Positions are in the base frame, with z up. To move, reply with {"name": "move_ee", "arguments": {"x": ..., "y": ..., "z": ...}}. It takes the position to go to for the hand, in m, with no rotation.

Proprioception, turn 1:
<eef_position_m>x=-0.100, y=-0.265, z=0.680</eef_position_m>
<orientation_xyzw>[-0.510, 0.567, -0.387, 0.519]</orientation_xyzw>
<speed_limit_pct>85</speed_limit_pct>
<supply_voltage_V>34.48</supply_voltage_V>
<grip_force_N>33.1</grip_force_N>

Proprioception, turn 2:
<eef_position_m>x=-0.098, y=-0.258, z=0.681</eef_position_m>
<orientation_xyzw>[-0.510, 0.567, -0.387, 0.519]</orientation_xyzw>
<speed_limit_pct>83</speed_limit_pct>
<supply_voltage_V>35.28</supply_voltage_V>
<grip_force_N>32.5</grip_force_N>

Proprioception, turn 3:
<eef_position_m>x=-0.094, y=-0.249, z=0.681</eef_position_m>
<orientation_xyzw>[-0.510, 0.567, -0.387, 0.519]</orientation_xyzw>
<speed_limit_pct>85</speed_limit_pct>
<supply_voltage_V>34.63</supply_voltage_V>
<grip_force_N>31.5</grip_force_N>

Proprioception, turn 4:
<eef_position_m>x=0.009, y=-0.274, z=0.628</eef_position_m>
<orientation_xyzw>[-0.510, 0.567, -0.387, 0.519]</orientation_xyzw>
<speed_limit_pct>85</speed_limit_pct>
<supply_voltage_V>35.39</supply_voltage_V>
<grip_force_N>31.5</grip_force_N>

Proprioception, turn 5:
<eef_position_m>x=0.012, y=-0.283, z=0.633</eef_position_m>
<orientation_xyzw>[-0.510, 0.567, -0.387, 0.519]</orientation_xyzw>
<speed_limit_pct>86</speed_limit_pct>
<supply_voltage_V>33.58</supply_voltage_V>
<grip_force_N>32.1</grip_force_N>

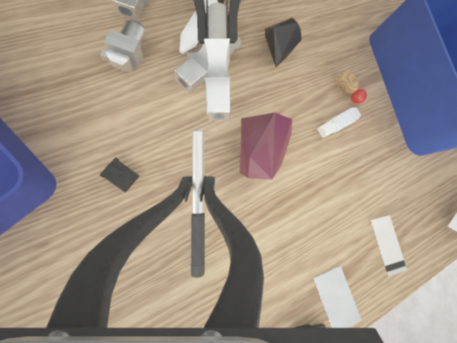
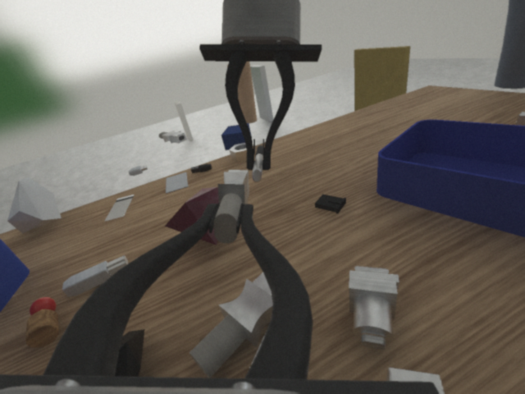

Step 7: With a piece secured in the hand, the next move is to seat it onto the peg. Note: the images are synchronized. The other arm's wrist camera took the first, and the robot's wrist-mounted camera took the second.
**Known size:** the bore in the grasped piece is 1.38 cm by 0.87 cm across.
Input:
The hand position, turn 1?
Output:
x=-0.100, y=-0.265, z=0.680

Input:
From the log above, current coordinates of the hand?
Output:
x=0.012, y=-0.283, z=0.633

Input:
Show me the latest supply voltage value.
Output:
33.58 V
